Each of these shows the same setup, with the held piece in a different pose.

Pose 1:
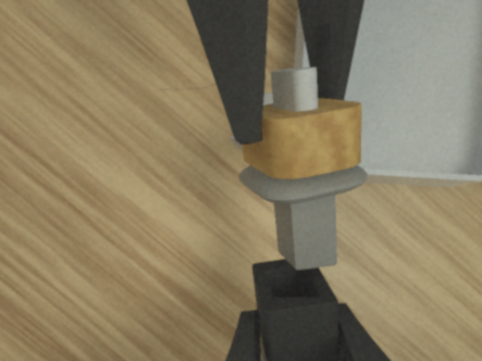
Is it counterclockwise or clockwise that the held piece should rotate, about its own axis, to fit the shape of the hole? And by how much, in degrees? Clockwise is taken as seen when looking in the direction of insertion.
clockwise, 12 degrees
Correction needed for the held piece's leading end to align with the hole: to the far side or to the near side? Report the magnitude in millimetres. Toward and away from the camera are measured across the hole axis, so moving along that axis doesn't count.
near side, 8 mm
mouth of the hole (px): x=290, y=280
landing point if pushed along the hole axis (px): x=304, y=268

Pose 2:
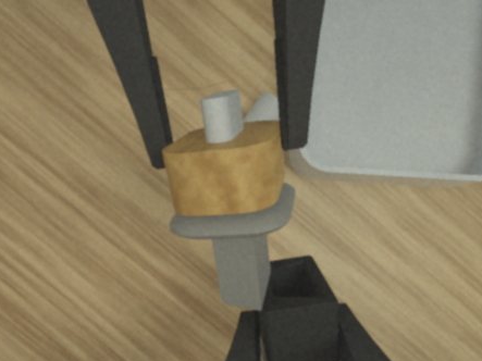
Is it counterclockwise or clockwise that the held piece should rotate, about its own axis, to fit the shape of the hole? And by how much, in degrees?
counterclockwise, 15 degrees
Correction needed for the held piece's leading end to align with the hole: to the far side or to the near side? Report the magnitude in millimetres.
far side, 8 mm
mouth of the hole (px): x=290, y=280
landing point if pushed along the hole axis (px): x=247, y=296

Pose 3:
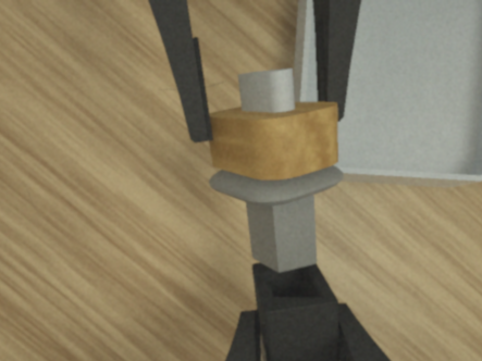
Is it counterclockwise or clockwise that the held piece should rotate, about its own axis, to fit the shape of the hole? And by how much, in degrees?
clockwise, 27 degrees
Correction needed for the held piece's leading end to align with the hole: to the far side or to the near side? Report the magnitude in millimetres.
near side, 6 mm
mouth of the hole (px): x=290, y=280
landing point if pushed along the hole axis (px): x=281, y=272

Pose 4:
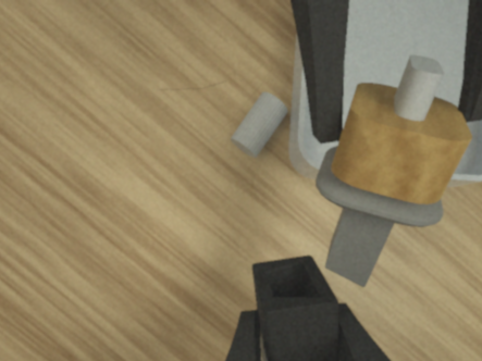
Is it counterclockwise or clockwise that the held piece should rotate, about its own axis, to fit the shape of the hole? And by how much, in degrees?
counterclockwise, 22 degrees
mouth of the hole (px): x=290, y=280
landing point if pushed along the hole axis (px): x=346, y=277

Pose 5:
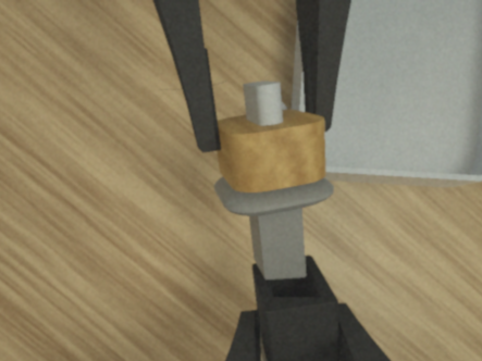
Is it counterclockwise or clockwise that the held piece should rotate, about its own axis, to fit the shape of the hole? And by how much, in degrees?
clockwise, 7 degrees
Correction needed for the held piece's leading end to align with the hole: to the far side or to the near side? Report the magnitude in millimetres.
near side, 6 mm
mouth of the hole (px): x=290, y=280
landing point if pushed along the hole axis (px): x=277, y=272

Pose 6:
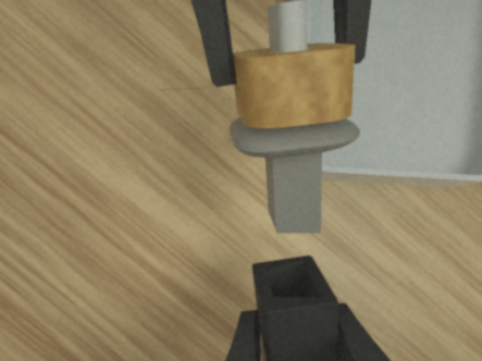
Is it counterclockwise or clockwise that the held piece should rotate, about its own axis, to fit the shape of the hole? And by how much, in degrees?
0 degrees
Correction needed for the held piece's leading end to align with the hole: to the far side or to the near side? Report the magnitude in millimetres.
near side, 3 mm
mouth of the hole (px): x=290, y=280
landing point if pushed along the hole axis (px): x=295, y=275

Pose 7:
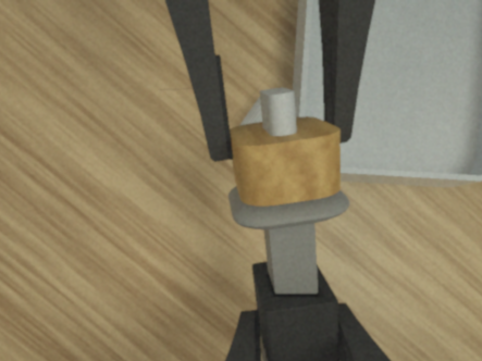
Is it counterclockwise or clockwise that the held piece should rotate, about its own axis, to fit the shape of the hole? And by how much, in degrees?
0 degrees
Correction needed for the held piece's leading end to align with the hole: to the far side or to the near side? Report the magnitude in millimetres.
0 mm
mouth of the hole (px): x=290, y=280
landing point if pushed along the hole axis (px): x=290, y=280
